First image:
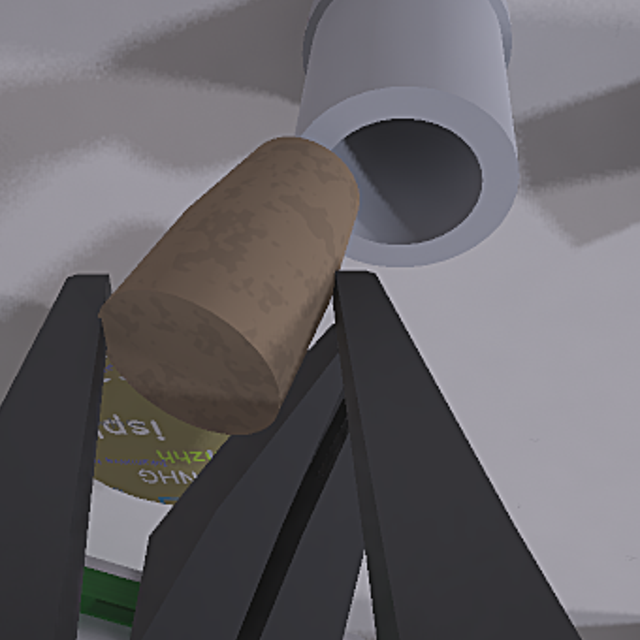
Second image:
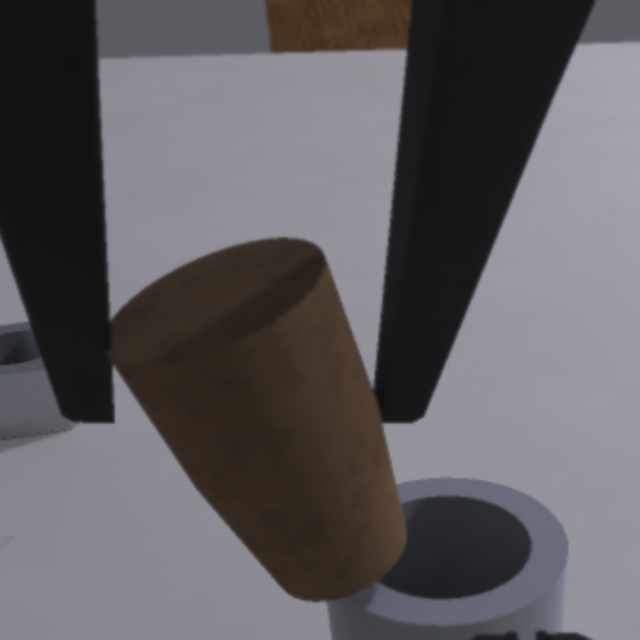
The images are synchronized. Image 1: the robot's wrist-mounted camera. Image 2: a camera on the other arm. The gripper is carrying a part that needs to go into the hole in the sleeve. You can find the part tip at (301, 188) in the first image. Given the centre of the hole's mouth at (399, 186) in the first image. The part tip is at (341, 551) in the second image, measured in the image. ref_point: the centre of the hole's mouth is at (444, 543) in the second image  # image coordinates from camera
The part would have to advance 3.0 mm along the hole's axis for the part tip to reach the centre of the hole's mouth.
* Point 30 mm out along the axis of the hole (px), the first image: (394, 313)
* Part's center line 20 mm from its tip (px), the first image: (254, 261)
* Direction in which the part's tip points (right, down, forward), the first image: [0.44, -0.67, 0.61]
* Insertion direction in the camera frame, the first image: [0.17, -0.72, 0.67]
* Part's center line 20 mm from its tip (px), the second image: (289, 447)
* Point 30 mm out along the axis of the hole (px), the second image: (439, 369)
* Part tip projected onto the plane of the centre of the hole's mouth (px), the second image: (342, 566)
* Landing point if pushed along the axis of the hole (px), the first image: (303, 178)
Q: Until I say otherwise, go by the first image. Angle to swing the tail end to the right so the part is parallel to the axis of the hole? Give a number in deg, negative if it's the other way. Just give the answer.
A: 16
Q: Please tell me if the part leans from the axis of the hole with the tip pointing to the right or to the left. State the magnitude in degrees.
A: Right, 16 deg
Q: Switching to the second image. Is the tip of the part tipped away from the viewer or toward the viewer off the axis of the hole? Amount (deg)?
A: Away, 4 deg
